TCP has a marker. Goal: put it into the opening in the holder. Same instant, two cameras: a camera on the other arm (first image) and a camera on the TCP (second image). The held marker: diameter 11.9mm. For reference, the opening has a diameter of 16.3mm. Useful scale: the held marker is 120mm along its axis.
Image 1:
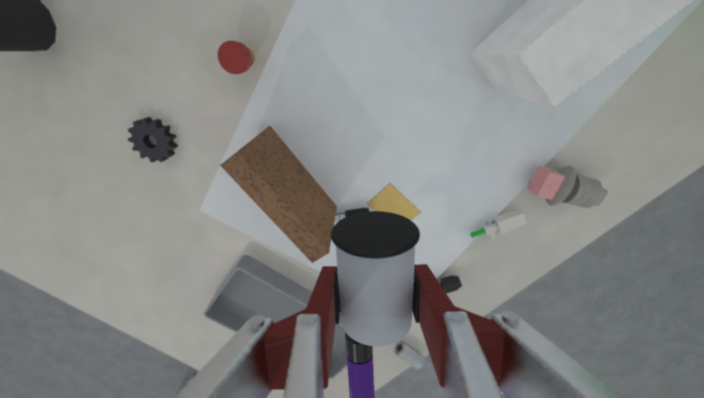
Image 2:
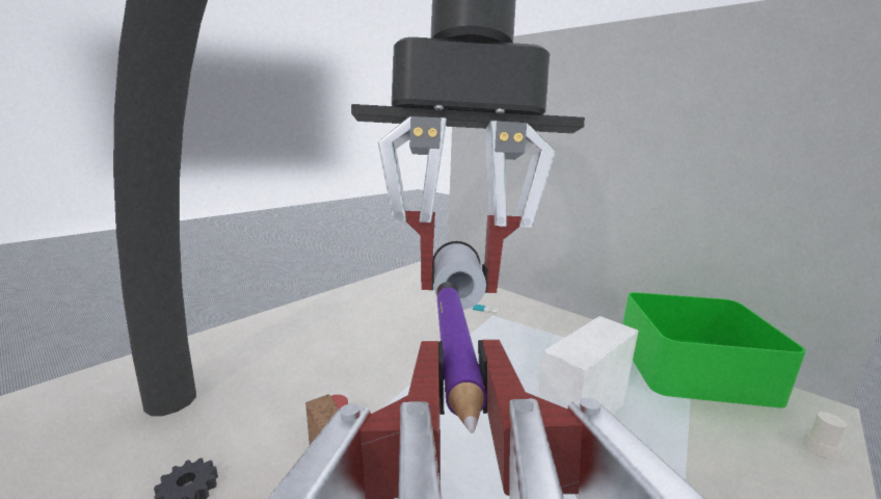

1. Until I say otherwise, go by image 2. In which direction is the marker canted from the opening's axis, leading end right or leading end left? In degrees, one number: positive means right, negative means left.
-2
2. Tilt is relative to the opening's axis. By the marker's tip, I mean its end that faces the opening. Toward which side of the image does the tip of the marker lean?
Left
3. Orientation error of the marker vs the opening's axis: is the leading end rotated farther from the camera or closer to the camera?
farther
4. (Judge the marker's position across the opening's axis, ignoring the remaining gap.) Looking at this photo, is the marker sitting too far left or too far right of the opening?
It's sitting too far left.
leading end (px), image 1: [358, 332]
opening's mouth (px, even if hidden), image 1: [376, 317]
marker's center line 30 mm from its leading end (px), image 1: [361, 384]
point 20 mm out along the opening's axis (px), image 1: [376, 351]
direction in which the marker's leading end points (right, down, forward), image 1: [-0.05, -0.95, -0.32]
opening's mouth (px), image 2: [460, 286]
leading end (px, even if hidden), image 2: [447, 291]
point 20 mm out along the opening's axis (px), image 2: [462, 299]
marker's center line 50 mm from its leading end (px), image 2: [453, 325]
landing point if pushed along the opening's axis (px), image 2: [446, 286]
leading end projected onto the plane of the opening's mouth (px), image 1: [357, 316]
